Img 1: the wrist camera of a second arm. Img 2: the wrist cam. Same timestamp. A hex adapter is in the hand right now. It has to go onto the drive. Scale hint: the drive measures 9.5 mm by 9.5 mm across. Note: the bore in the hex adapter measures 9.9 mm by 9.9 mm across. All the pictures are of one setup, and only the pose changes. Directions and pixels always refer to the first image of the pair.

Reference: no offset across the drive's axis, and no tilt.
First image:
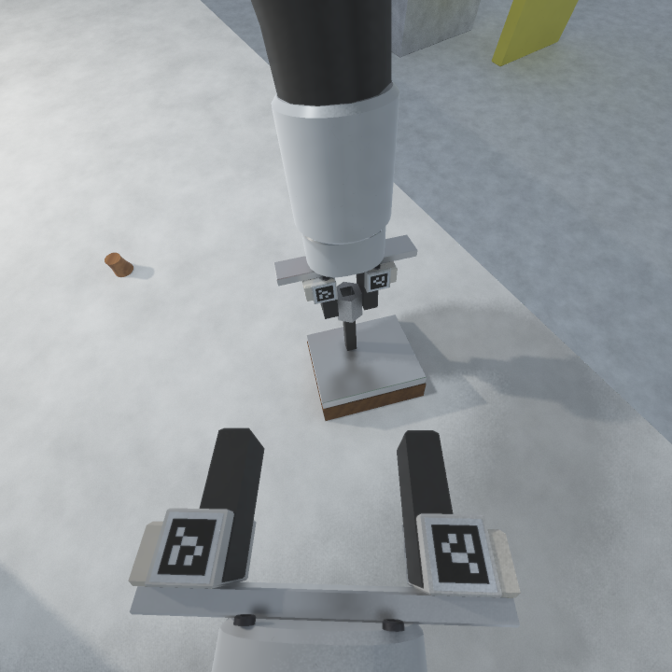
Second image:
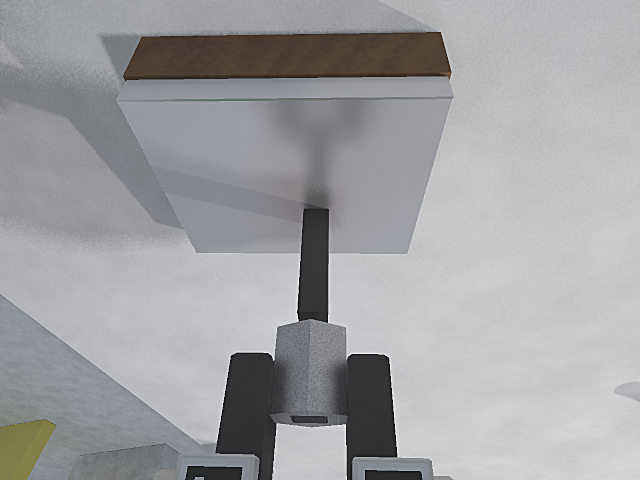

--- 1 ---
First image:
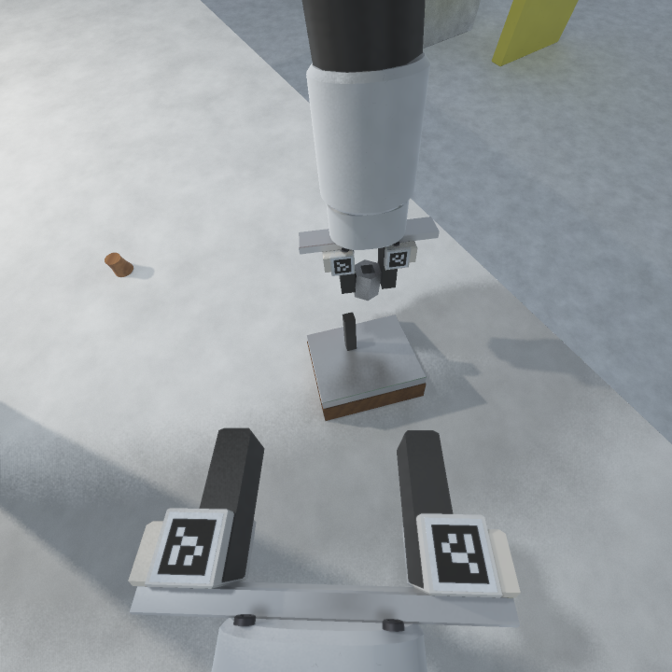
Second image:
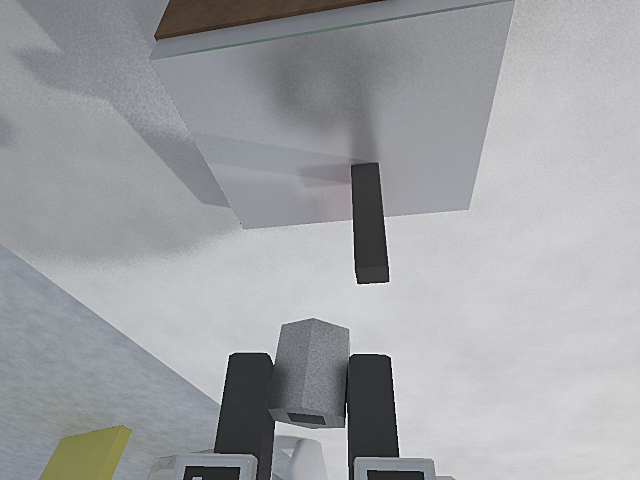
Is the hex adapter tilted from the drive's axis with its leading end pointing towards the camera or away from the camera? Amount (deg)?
2° away
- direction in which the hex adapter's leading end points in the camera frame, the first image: [-0.02, 0.60, 0.80]
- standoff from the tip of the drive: 11.1 mm
